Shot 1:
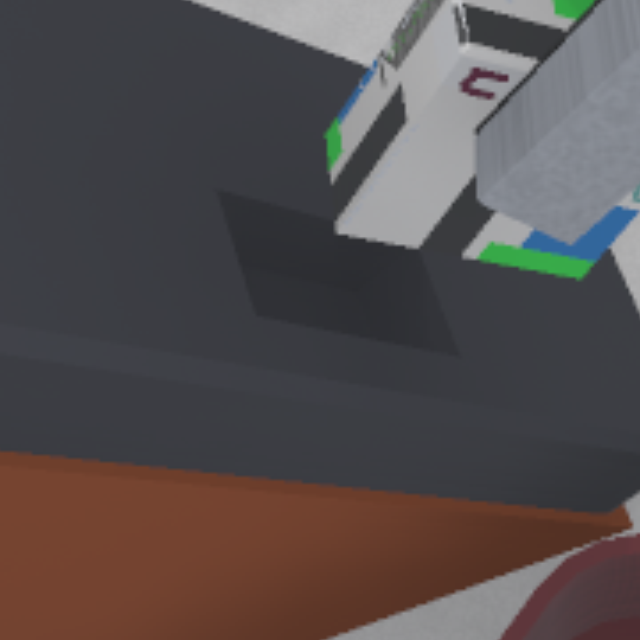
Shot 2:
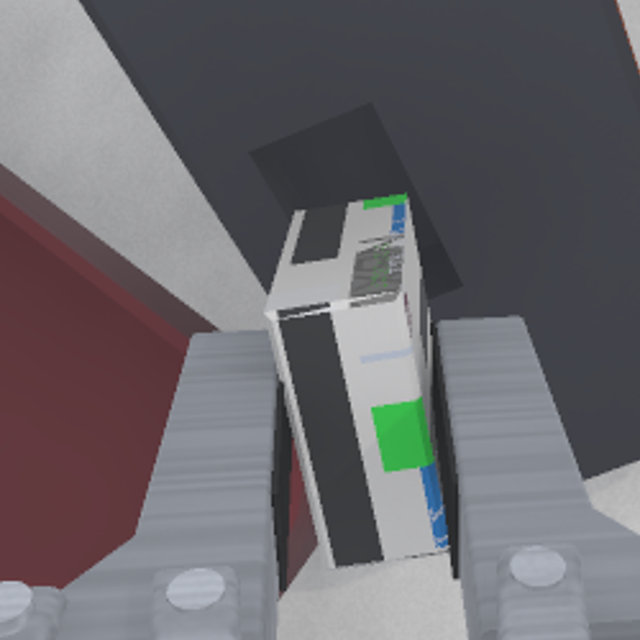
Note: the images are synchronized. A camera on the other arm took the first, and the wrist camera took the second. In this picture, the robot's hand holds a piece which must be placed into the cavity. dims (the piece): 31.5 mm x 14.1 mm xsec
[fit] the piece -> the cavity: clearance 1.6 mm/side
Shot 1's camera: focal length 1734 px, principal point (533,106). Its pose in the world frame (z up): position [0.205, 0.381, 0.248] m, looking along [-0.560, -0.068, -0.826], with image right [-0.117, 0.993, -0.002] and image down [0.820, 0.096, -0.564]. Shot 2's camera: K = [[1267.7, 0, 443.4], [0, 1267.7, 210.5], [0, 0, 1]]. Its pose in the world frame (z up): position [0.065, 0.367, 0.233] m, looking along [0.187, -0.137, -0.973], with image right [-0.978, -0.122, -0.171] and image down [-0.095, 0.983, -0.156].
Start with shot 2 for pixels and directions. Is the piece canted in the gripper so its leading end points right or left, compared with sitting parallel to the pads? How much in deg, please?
4° right
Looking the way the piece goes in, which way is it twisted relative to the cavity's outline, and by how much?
Clockwise, 13°
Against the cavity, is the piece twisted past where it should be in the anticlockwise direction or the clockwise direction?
clockwise
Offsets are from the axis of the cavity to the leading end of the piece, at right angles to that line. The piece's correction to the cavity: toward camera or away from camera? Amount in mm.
Toward camera, 3 mm.
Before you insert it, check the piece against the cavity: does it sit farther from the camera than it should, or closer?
Farther
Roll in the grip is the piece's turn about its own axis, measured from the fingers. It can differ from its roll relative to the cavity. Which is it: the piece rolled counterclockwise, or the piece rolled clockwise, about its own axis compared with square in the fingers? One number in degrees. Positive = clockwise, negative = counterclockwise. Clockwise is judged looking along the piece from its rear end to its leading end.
-8
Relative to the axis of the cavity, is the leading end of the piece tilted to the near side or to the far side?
far side
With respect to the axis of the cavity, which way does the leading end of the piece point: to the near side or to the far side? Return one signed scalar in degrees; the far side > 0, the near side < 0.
18
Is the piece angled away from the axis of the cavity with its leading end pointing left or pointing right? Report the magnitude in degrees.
6° right
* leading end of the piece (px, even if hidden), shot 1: (452,211)
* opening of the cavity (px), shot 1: (343,276)
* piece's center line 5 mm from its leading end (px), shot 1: (471,186)
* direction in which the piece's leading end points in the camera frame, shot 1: [-0.48, 0.62, 0.62]
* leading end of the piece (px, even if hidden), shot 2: (374,314)
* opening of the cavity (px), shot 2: (361,222)
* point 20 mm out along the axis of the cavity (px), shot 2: (376,319)
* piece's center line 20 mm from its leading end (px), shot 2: (366,387)
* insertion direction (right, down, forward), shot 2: [-0.15, -0.59, 0.79]
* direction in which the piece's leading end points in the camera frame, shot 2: [-0.01, -0.33, 0.94]
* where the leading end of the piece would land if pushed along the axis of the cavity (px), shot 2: (362,238)
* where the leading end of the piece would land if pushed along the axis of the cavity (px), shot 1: (360,286)
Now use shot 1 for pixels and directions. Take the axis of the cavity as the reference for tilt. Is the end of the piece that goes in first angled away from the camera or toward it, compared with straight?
away
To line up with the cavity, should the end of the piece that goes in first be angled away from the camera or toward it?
toward
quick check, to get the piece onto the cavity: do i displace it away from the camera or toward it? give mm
toward the camera, 2 mm
